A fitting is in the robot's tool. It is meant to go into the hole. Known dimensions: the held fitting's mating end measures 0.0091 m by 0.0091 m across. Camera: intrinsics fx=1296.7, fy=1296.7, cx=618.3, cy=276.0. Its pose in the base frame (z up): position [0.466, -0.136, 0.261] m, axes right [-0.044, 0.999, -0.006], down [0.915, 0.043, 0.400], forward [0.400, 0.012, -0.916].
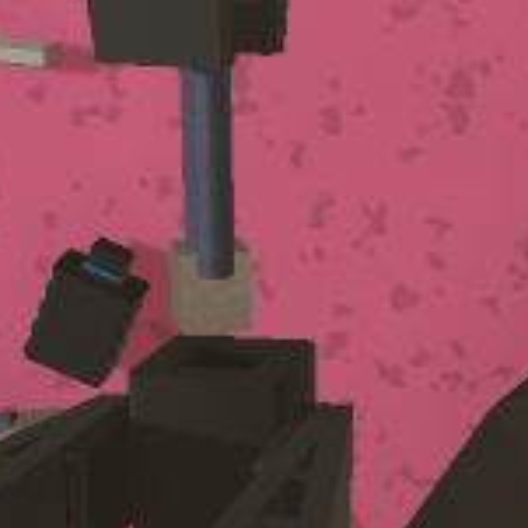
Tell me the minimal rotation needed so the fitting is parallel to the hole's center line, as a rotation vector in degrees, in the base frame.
[0, -1, 0]
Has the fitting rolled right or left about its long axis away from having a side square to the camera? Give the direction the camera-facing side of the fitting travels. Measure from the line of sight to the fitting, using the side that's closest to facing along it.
right
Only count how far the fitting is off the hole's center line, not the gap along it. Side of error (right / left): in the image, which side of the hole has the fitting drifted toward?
Left
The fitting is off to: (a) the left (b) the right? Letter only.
a
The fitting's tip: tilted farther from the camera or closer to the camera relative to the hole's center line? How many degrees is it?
1.0 deg farther
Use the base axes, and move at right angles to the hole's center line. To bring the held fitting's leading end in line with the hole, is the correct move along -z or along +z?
+z
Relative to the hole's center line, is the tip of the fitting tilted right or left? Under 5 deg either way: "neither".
neither
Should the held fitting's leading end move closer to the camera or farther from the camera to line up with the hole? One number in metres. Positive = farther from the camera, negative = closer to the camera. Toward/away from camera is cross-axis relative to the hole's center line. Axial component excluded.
-0.0054
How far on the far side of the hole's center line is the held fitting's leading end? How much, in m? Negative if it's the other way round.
0.0054
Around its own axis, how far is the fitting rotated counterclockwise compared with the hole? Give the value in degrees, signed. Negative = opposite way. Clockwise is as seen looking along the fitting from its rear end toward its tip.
26.4
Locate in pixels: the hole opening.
(226, 356)
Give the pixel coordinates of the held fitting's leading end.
(212, 324)
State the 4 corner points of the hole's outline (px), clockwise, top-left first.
(175, 365), (200, 344), (274, 348), (253, 369)
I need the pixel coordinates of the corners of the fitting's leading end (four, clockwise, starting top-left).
(174, 318), (238, 313), (250, 330), (183, 335)
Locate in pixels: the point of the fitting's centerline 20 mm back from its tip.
(207, 178)
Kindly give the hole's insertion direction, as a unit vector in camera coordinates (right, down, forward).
[-0.05, 0.97, 0.22]
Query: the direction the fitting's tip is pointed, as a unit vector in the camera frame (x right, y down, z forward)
[-0.05, 0.97, 0.24]
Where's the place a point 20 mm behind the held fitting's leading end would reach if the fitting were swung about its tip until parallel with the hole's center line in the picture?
(208, 178)
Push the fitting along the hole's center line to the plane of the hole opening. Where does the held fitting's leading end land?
(212, 346)
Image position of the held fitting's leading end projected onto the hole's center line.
(225, 334)
